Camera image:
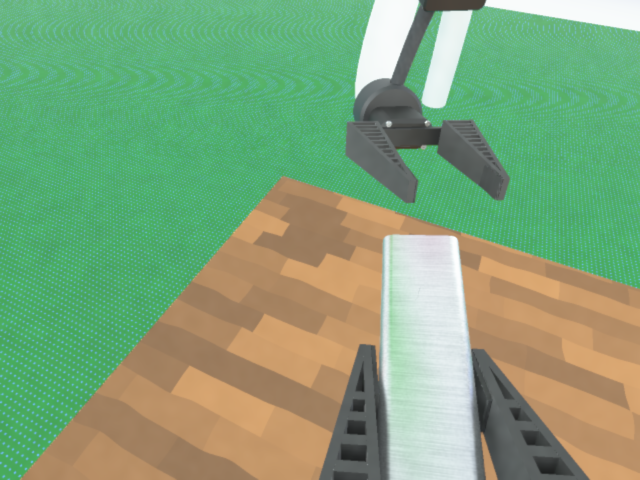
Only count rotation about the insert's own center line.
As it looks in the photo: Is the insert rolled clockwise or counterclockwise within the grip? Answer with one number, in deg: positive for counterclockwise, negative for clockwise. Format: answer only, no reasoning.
4
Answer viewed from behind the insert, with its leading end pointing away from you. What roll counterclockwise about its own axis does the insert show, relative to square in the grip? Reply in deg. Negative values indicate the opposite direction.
4
